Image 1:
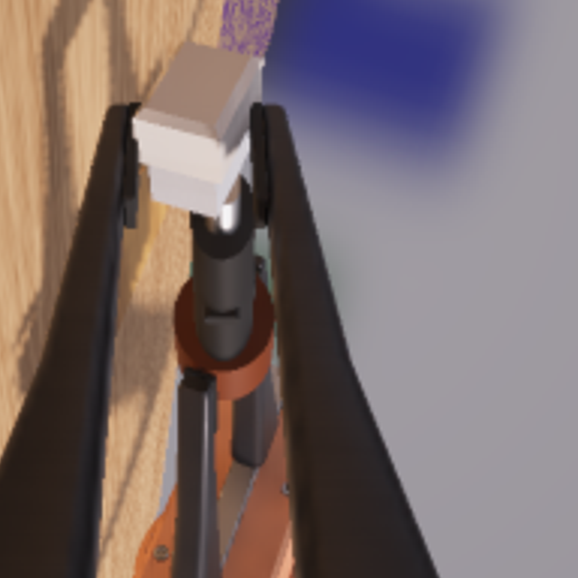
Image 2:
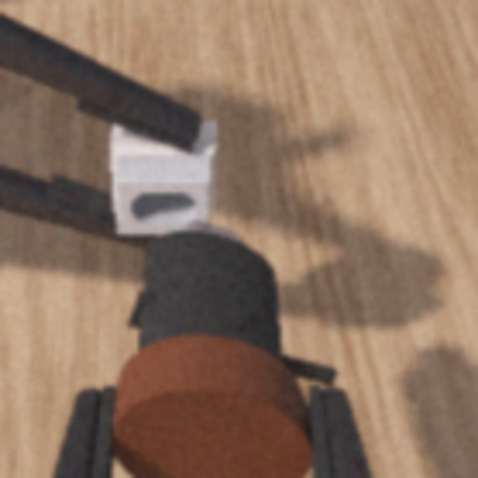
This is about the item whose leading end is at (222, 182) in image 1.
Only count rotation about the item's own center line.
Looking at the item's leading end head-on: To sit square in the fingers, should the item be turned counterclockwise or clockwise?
clockwise
